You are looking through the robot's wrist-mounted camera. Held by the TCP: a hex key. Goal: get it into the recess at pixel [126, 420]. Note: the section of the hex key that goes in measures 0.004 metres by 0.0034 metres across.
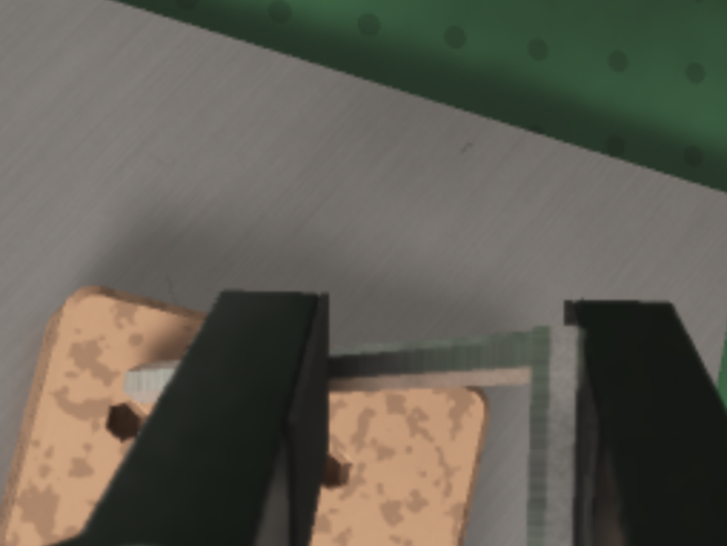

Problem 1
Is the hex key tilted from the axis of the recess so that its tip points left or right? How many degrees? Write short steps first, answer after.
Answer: Tip at [137, 383]
50 mm back along its center line: [461, 361]
If it were straight, that would be at [245, 334]
The difference has a component of 228.3 px right
At about 12.73 px/mm, that's 228.3 / 12.73 = 17.9 mm
Its tail end leans asin(17.9 / 50) = 21° that way, so its tip points left
Answer: left, 21°
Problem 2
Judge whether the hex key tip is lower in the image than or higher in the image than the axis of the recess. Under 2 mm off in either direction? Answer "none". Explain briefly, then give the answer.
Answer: Tip at [137, 383], recess at [126, 420]
Gap along the axis ≈ 3.5 mm
Pushed straight in, it lands at [132, 385]
Its miss has a component of 34.8 px up in the image
Scale that way ≈ 9.74 px/mm
Offset = 34.8 / 9.74 = 3.6 mm
Answer: higher
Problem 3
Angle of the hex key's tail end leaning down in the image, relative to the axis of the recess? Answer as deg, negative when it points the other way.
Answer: 1
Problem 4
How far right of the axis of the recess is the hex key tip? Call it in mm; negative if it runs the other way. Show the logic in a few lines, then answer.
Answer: Tip at [137, 383], recess at [126, 420]
Gap along the axis ≈ 3.5 mm
Pushed straight in, it lands at [132, 385]
Its miss has a component of 4.9 px right
Scale that way ≈ 9.87 px/mm
Offset = 4.9 / 9.87 = 0.5 mm
Answer: 0.5
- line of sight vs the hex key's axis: 30°
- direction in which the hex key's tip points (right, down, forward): [-0.66, 0.05, 0.75]
